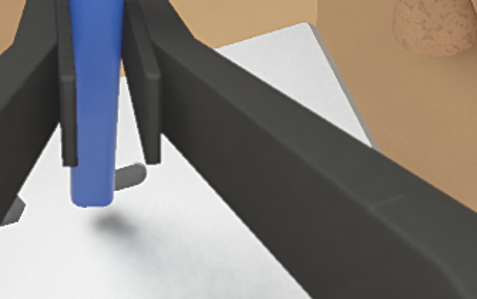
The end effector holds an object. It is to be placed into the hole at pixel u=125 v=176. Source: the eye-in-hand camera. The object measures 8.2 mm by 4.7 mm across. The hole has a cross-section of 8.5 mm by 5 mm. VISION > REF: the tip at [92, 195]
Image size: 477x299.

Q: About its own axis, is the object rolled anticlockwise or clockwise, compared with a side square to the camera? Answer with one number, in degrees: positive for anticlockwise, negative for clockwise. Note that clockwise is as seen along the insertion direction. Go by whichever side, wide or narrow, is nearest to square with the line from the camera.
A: 5
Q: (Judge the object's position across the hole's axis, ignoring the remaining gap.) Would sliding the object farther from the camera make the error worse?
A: No
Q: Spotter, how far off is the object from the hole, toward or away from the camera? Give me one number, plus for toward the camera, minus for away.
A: +4.6 mm
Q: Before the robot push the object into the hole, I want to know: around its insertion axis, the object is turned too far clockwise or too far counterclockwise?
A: Too far clockwise
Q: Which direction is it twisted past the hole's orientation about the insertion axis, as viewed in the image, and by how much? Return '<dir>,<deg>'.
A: clockwise,5
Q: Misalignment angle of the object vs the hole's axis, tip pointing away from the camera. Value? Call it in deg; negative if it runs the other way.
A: 10
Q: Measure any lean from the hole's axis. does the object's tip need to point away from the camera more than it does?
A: no
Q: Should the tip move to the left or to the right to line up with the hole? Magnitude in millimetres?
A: Right, 7.3 mm
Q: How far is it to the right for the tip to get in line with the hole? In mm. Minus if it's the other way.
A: 7.3
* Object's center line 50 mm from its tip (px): [96, 12]
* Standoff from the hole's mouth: 5.2 mm
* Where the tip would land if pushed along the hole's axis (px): [99, 211]
